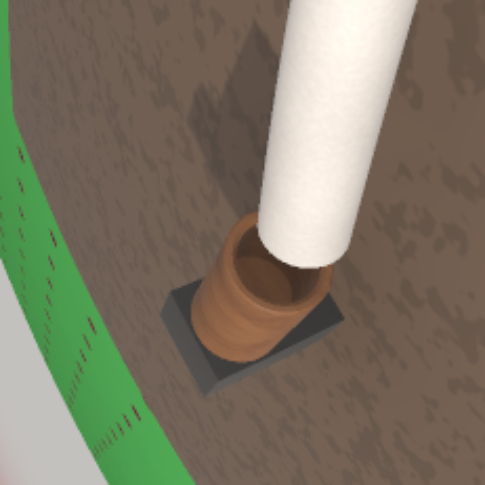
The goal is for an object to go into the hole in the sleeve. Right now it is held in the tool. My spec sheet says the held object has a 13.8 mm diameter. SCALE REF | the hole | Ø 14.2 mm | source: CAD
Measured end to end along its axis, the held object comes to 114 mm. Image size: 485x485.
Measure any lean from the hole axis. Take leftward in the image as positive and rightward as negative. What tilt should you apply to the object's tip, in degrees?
11°
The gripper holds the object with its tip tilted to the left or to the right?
The tip is tilted to the right.
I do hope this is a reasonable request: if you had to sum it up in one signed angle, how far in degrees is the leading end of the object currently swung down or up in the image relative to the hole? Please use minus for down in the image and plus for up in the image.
-12°
